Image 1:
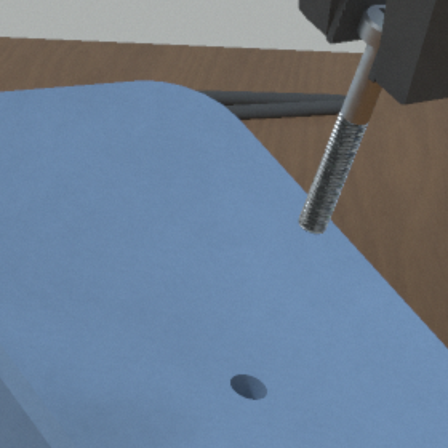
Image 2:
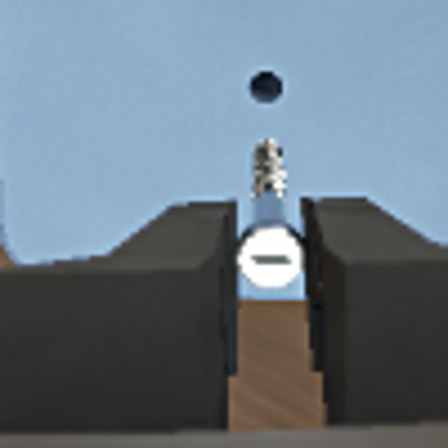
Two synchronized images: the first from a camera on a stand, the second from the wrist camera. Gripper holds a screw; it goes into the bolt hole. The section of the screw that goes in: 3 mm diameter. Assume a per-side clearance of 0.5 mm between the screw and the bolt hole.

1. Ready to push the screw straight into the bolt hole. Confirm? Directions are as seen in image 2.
Yes. It's lined up and straight, so slide it straight in.
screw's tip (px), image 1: (311, 225)
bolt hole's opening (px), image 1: (248, 386)
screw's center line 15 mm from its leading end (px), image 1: (360, 101)
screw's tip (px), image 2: (268, 152)
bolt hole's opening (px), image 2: (266, 87)
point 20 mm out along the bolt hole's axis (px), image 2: (268, 150)
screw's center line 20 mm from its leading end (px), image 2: (270, 237)
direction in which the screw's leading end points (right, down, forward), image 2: [-0.01, -0.36, 0.93]
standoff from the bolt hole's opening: 2.06 cm
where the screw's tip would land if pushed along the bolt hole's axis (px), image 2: (265, 87)
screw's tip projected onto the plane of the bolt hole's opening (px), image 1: (249, 387)
